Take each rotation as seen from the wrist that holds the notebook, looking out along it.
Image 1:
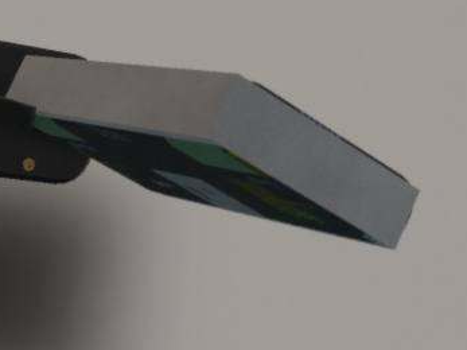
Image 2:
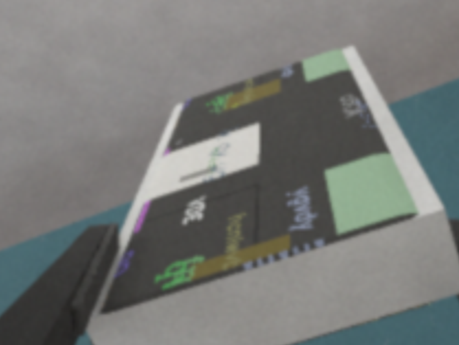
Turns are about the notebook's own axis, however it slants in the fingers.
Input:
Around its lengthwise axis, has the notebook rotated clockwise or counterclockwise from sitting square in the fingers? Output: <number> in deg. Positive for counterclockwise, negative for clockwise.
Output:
19
